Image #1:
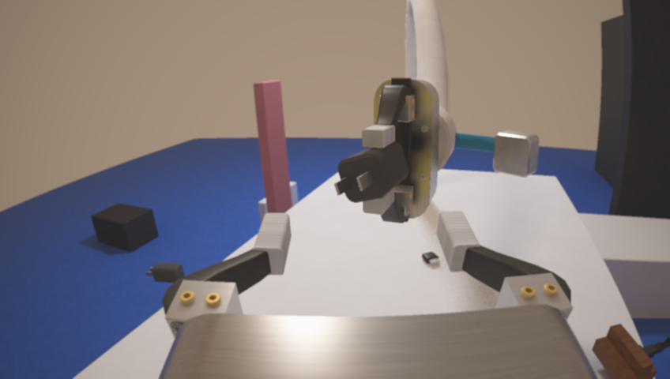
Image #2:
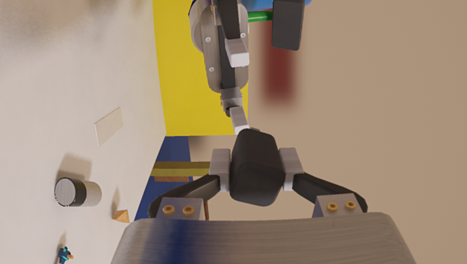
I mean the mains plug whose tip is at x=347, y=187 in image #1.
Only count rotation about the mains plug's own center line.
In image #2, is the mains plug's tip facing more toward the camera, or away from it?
Away
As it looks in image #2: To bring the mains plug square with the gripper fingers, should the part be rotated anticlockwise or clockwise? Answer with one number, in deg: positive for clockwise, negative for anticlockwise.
-18
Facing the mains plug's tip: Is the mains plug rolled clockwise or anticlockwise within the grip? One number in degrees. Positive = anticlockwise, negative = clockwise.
+18
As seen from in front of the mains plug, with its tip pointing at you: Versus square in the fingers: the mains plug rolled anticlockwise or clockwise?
Anticlockwise
